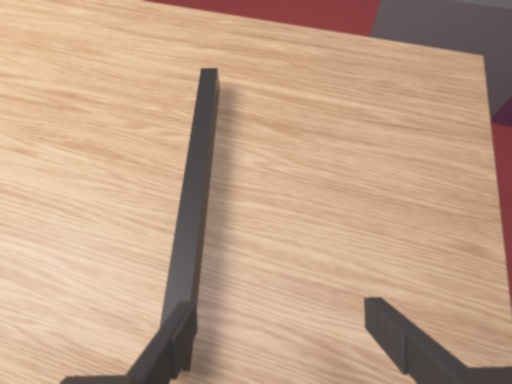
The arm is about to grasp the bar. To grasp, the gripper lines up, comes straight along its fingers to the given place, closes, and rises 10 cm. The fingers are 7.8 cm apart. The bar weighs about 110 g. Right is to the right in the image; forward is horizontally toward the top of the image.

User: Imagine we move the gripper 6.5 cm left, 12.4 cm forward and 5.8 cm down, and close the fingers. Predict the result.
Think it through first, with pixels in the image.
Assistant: Open fingertips: (146, 170) and (239, 167)
Their height above the table: 2.3 cm
Way in: clear.
The fingers overlap it by 0.6 cm from their tips.
Width at the pads: 1.7 cm
Once gripped, the pads press on it head-on.
Weight: about 110 g
Center of mass: (196, 184)
The pads can hold that.
Answer: It's held firmly, and lifts cleanly.

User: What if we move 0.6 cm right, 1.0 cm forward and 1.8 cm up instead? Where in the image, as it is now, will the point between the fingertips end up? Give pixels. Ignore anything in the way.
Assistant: (295, 282)

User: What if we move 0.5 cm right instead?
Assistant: (290, 314)
